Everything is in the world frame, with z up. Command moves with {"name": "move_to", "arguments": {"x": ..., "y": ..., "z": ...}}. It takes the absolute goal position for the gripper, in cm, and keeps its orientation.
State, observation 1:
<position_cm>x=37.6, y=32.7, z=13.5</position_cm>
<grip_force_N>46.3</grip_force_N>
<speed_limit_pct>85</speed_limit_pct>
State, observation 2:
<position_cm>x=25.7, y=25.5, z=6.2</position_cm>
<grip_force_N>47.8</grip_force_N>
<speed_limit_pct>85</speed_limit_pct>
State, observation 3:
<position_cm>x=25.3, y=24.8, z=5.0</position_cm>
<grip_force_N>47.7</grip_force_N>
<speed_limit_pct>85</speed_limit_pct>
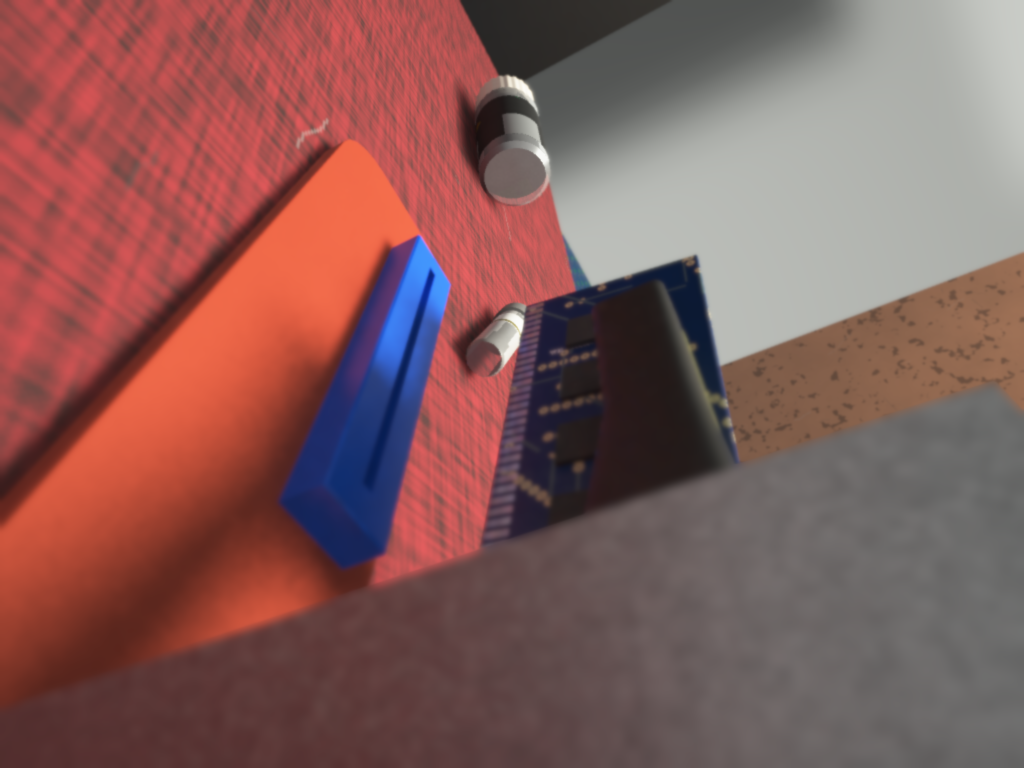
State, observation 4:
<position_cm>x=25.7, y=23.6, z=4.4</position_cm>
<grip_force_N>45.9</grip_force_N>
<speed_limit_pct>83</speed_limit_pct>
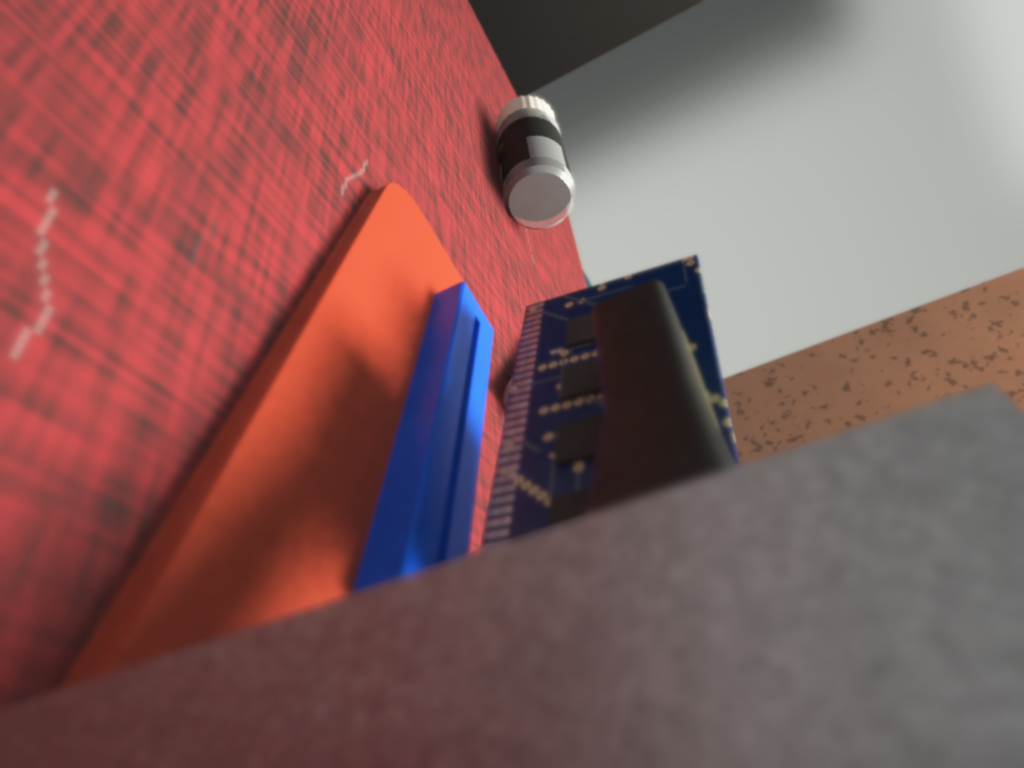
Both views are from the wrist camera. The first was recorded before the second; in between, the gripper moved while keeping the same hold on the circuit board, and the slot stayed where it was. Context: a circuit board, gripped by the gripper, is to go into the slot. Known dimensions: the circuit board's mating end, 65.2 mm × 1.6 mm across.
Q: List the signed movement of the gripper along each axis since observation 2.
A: x=0.0, y=-1.9, z=-1.8
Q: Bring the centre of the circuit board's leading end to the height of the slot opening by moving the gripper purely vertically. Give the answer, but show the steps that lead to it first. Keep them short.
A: Now at x=25.7, y=23.6, z=4.4
Move by x=0.0, y=0.0, z=-0.7
x: 25.7 + 0.0 = 25.7
y: 23.6 + 0.0 = 23.6
z: 4.4 - 0.7 = 3.7
Answer: {"name": "move_to", "arguments": {"x": 25.7, "y": 23.6, "z": 3.7}}
